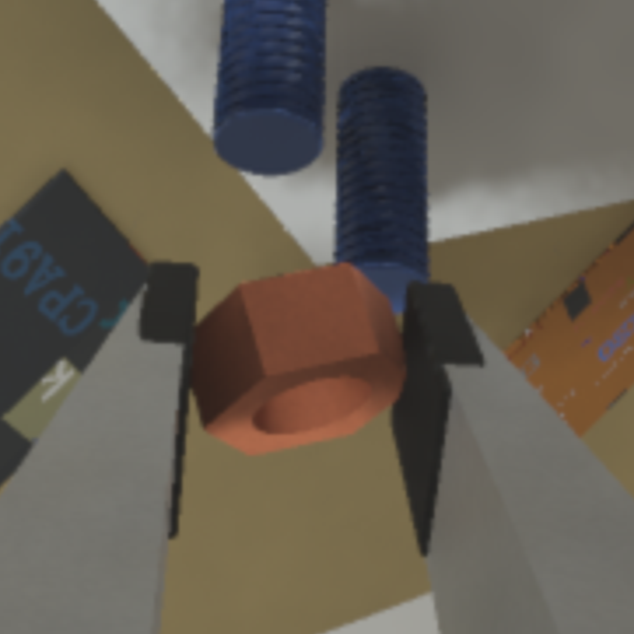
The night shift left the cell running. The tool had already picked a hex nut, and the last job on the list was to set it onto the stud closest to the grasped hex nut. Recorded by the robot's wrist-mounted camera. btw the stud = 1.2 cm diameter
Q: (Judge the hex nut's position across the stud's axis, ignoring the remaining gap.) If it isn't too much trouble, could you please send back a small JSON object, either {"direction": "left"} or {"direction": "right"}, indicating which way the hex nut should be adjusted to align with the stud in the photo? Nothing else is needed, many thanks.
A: {"direction": "left"}
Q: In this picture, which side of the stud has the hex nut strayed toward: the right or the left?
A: It has strayed toward the right.
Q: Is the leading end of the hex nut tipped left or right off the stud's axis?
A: Left
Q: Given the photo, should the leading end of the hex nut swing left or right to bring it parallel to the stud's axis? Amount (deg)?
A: 18 degrees right
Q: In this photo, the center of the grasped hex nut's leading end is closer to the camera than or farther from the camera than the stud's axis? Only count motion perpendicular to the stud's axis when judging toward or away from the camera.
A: Farther
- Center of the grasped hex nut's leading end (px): (284, 317)
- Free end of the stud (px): (267, 146)
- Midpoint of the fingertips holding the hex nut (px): (296, 345)
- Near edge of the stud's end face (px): (268, 113)
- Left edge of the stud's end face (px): (212, 144)
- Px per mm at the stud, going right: 9.6
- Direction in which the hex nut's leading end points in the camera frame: [-0.25, -0.84, 0.48]
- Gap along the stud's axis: 17.3 mm
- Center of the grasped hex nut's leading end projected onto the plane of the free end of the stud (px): (291, 177)
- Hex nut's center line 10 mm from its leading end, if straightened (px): (280, 406)
